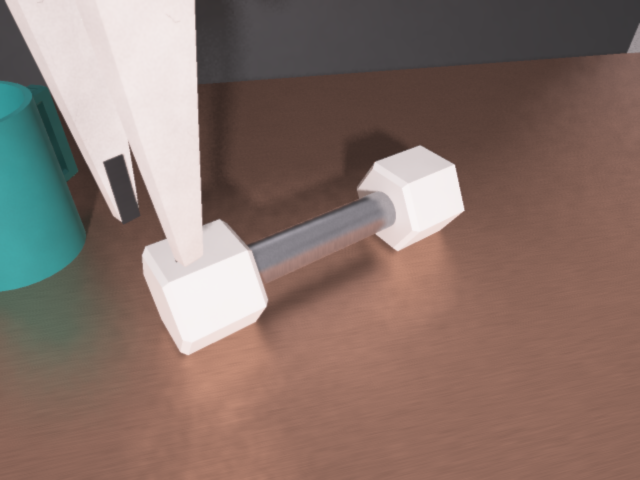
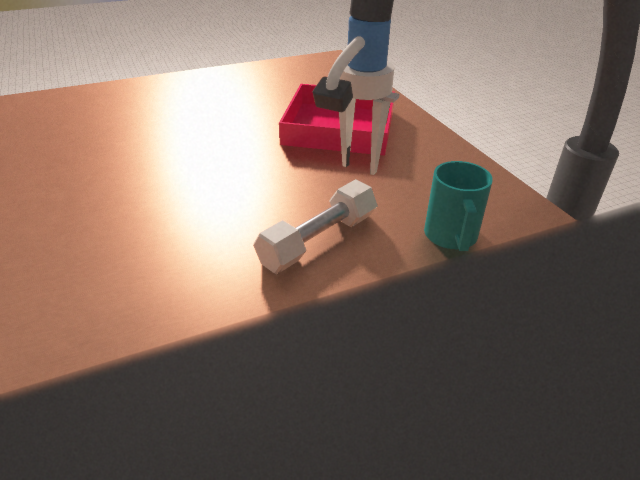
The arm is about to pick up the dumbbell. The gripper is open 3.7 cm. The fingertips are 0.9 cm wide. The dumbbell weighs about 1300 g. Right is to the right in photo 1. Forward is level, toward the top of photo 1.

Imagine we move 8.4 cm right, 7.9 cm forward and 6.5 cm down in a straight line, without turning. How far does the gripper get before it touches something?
About 4.2 cm
